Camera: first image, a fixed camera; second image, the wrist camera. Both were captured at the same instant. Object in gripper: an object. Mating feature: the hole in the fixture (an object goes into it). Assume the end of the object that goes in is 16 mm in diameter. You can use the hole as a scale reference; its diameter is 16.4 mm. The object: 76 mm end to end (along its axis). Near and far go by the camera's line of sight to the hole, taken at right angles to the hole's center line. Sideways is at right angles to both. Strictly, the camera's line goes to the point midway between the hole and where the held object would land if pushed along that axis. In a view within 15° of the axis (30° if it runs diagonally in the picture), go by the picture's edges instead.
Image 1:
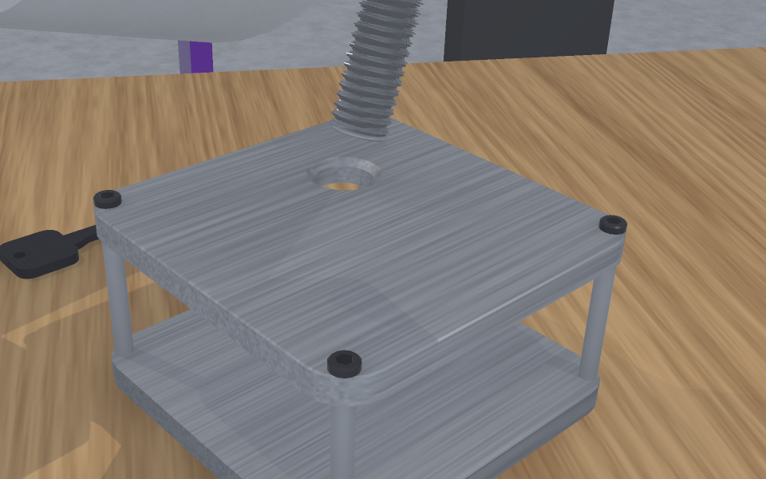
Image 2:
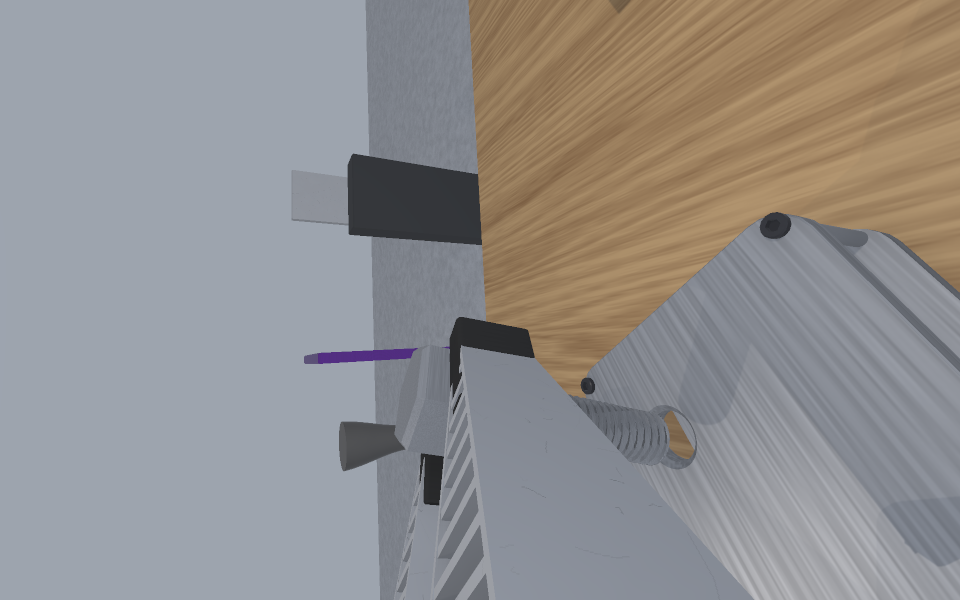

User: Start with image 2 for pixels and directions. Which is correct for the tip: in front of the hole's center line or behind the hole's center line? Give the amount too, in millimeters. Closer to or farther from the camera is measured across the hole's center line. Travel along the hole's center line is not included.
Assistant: In front, 6 mm
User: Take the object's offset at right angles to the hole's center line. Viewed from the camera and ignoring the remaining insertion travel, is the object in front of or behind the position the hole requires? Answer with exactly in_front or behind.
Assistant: in_front
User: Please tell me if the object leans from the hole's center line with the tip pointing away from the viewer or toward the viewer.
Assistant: Toward
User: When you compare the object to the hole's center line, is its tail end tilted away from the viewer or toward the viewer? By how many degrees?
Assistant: Away, 3.4°
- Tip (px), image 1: (357, 132)
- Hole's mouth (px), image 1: (344, 173)
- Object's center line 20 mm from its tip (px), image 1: (377, 56)
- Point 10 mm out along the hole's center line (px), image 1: (344, 138)
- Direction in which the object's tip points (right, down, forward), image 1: [-0.26, 0.92, 0.30]
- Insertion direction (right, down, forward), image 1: [-0.04, 0.87, 0.50]
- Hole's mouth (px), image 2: (668, 436)
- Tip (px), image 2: (651, 438)
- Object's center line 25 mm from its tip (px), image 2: (581, 425)
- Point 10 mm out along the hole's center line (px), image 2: (647, 441)
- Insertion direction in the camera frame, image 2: [0.88, 0.00, 0.47]
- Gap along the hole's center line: 14 mm
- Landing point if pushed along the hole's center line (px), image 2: (682, 432)
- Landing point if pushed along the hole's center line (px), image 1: (356, 181)
